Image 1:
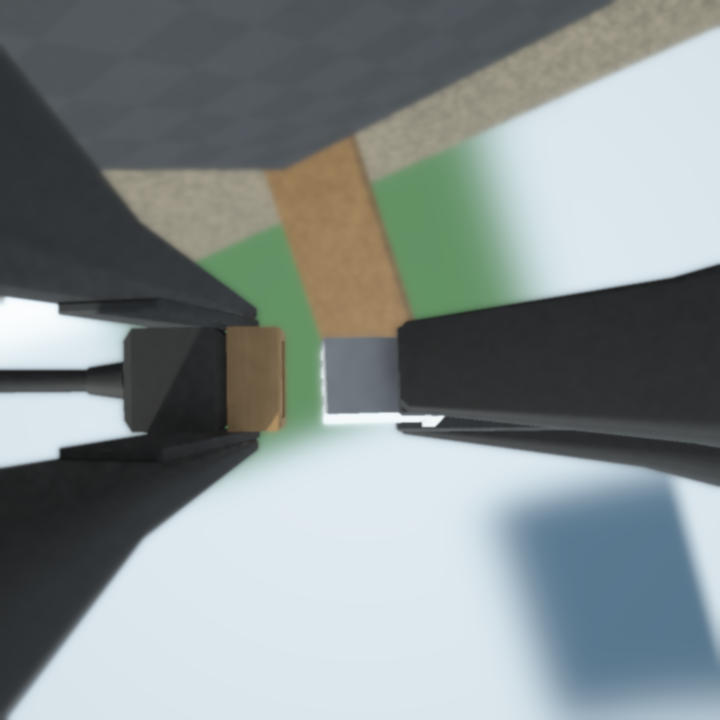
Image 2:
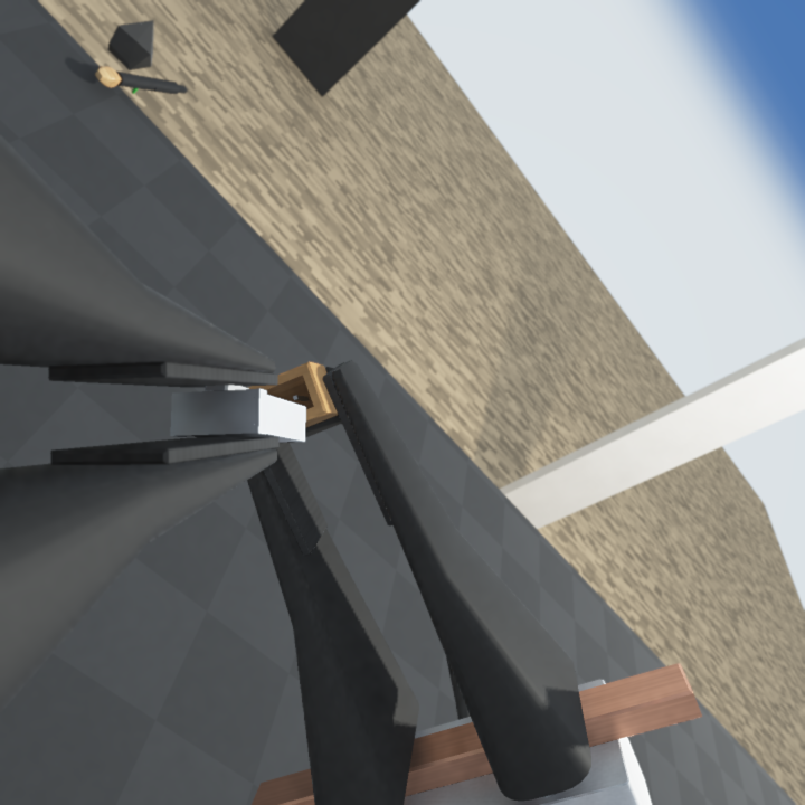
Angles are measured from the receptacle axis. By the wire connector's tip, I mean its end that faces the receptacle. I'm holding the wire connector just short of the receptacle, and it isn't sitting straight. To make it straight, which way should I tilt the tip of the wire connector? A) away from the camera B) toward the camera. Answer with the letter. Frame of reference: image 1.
A
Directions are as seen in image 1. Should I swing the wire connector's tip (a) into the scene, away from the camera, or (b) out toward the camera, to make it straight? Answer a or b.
a
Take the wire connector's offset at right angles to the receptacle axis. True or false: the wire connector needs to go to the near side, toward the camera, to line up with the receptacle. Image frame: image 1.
False
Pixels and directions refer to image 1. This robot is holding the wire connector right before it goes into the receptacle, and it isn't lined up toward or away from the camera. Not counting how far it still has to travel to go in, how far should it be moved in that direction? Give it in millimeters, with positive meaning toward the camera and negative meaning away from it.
-4.1 mm
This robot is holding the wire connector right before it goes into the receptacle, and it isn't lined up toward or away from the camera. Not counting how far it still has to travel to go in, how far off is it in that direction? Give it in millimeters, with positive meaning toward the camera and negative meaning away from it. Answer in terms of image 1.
+4.1 mm
